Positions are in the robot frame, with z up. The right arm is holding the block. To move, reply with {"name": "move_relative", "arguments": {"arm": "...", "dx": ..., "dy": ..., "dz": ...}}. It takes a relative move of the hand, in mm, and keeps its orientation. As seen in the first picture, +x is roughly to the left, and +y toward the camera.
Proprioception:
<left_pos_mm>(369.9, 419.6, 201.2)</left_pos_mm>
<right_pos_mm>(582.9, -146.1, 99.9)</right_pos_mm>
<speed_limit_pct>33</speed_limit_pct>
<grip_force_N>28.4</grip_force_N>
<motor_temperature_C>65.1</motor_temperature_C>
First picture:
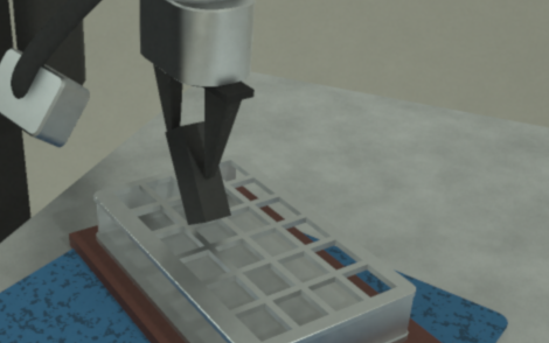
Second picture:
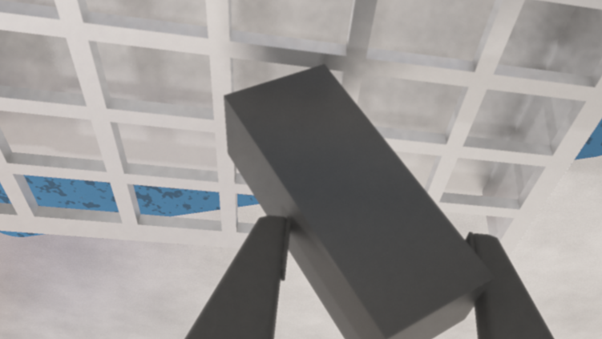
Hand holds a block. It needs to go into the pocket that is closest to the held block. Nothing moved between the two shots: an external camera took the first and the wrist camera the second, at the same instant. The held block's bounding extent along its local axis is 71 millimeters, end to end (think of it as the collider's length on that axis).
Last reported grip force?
28.4 N
